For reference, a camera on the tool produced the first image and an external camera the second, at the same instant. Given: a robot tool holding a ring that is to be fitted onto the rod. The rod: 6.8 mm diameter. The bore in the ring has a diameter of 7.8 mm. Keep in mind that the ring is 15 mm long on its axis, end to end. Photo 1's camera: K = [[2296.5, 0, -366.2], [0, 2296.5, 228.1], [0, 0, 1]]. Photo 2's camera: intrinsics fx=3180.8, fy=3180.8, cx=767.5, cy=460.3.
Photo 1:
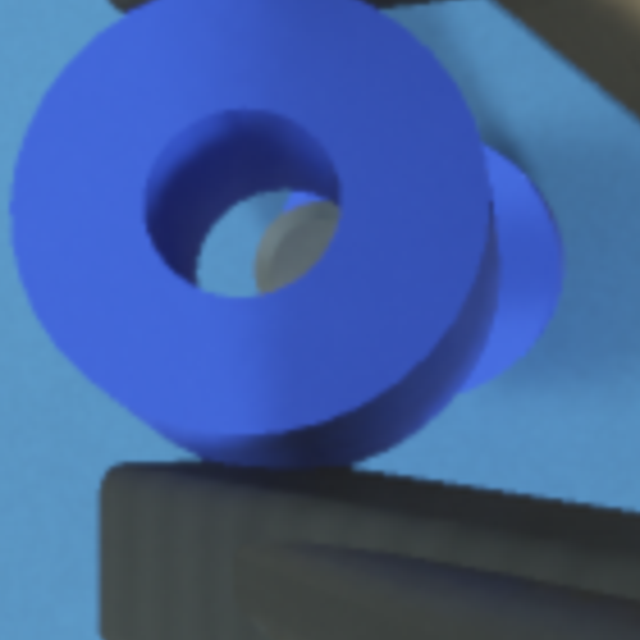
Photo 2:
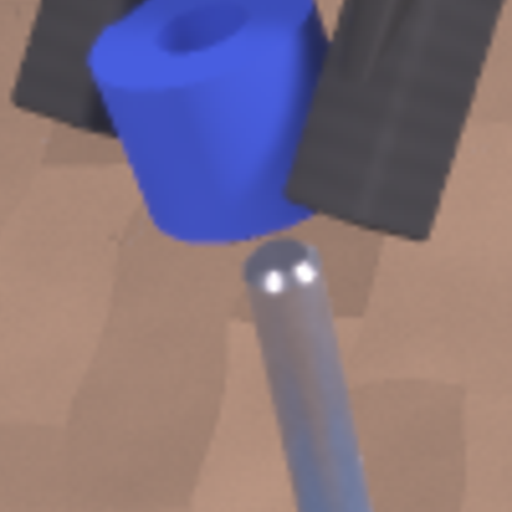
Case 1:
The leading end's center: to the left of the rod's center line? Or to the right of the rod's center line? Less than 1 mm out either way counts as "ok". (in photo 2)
ok

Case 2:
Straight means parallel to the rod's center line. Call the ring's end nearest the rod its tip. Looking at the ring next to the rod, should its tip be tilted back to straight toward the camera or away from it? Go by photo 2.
Its tip should be tilted back away from the camera.

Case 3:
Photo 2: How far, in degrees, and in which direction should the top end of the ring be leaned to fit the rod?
7° to the right

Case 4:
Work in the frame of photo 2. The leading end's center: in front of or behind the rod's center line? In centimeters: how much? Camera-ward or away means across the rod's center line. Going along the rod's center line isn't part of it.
0.06 cm in front
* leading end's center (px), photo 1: (283, 272)
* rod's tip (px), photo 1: (321, 268)
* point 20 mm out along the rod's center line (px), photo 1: (260, 271)
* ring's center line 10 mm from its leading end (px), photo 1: (256, 227)
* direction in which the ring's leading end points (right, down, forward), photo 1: [0.37, 0.21, 0.91]
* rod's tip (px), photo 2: (279, 255)
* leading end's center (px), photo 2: (259, 182)
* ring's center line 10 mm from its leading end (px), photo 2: (221, 80)
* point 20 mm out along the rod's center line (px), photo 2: (238, 67)
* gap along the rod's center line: 0.85 cm
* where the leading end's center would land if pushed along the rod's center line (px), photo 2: (276, 260)
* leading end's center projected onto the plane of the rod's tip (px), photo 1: (307, 271)
